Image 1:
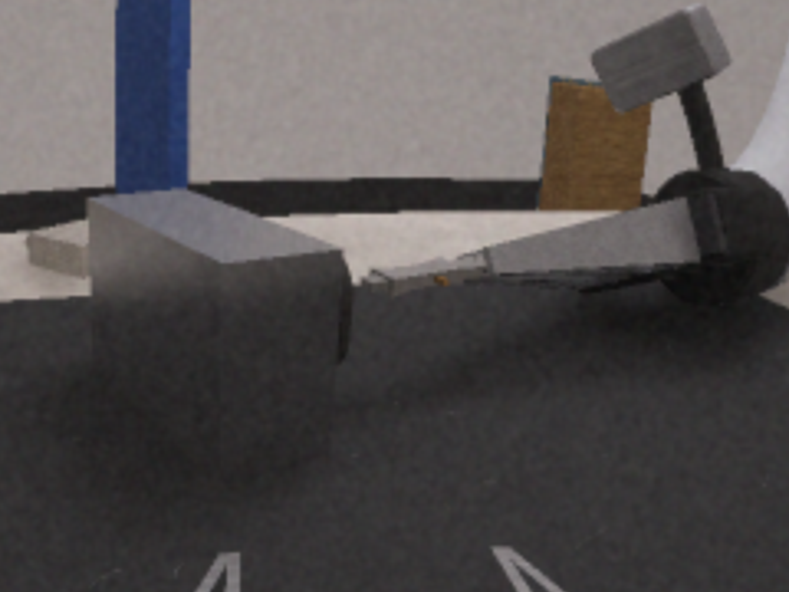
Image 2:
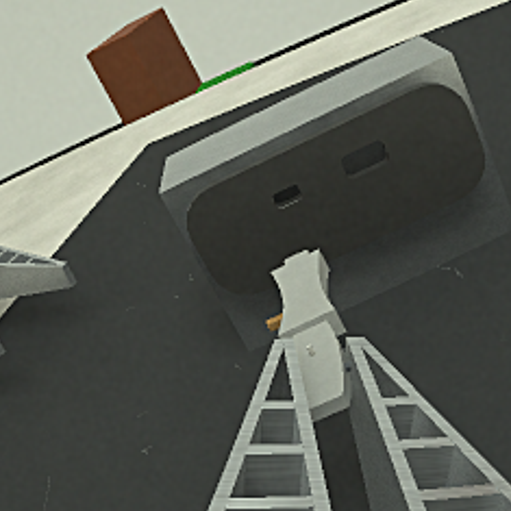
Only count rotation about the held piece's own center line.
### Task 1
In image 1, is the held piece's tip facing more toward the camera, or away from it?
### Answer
toward

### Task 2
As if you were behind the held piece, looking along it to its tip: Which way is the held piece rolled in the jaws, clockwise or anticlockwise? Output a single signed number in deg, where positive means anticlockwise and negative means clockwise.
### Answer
+28
